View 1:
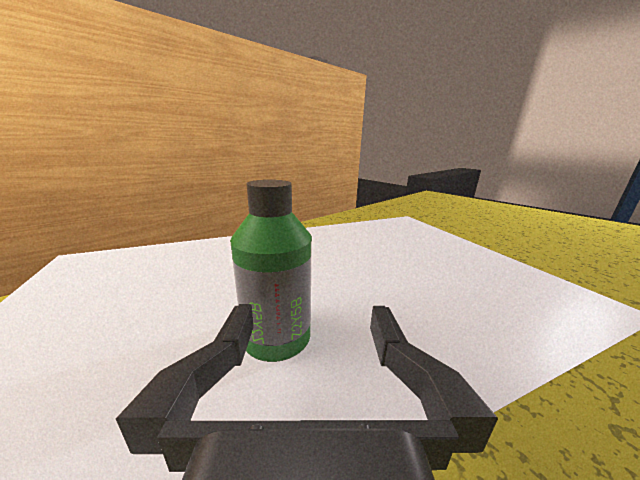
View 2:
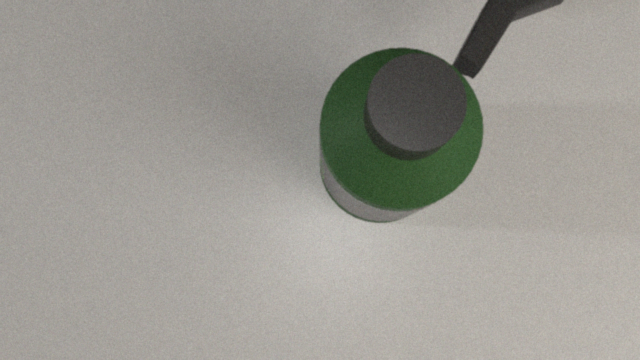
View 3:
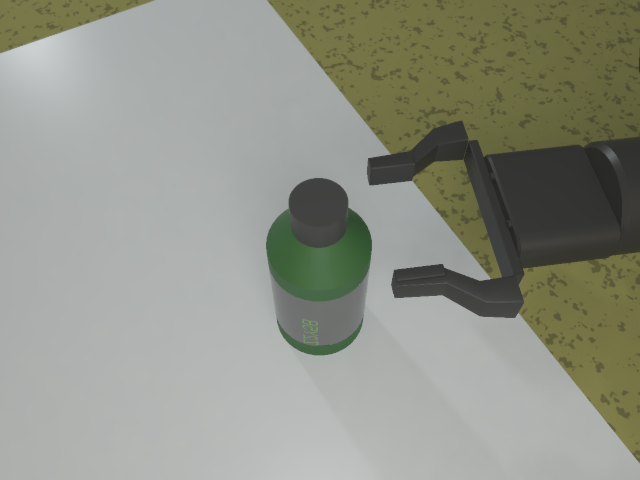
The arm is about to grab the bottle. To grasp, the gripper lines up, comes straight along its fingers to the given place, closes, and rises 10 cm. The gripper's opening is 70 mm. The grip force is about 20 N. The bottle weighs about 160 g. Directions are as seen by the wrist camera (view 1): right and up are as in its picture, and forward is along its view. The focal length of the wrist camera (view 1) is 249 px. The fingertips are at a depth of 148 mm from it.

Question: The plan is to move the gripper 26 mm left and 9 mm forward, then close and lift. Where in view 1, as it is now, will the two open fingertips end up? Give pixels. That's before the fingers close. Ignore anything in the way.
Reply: [214, 310] and [326, 311]

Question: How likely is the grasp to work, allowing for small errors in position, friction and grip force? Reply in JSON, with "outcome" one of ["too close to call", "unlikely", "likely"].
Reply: {"outcome": "unlikely"}

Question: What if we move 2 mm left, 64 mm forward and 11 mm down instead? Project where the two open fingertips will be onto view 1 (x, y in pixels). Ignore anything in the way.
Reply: [270, 306] and [353, 307]

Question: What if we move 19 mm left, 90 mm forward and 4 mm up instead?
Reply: [258, 282] and [332, 283]
